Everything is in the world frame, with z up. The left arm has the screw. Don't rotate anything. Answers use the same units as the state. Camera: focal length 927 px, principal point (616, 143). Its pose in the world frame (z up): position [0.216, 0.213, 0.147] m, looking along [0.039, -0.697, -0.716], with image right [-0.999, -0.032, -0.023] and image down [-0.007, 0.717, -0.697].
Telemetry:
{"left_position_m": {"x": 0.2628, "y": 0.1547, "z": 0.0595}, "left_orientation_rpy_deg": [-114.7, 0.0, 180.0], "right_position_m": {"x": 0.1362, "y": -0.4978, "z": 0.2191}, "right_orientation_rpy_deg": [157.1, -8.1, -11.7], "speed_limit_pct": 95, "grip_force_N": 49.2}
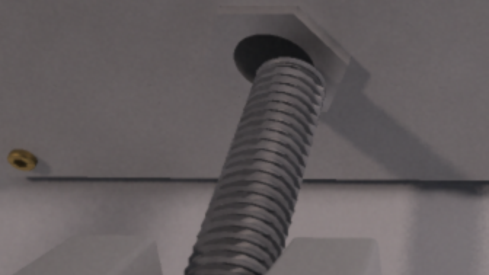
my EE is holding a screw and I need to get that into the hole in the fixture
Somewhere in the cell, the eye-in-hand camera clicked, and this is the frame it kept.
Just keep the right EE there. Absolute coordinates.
{"x": 0.1362, "y": -0.4978, "z": 0.2191}
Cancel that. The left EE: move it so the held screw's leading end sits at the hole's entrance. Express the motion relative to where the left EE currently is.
{"x": 0.0018, "y": -0.0005, "z": 0.0028}
